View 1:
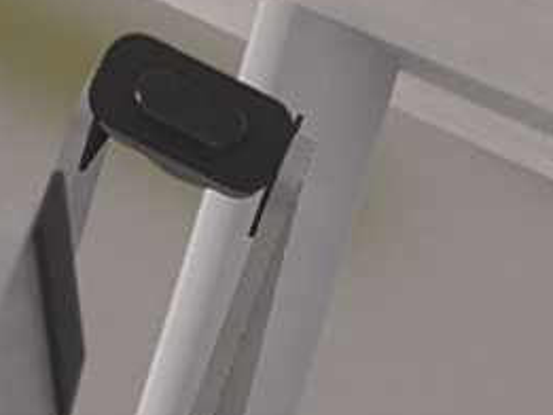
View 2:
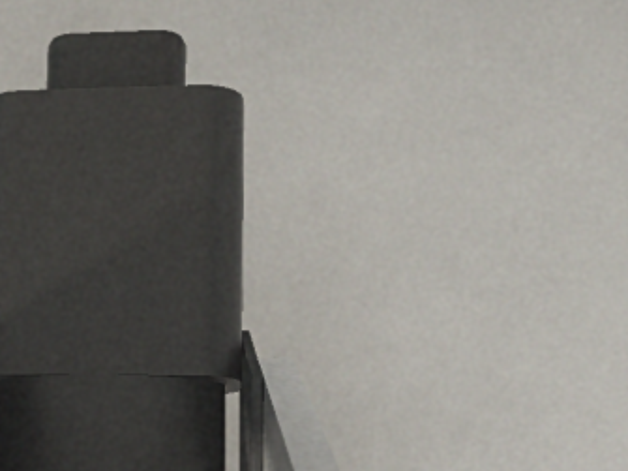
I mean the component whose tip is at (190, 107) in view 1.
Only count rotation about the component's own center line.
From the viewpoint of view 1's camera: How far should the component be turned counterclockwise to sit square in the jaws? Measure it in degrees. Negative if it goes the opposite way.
5
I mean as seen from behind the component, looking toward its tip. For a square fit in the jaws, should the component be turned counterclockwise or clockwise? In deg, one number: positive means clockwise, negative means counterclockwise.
5
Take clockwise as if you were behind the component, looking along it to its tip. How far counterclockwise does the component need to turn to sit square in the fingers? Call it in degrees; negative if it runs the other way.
-5
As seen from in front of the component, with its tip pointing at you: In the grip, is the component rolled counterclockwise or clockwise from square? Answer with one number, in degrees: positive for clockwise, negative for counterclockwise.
5
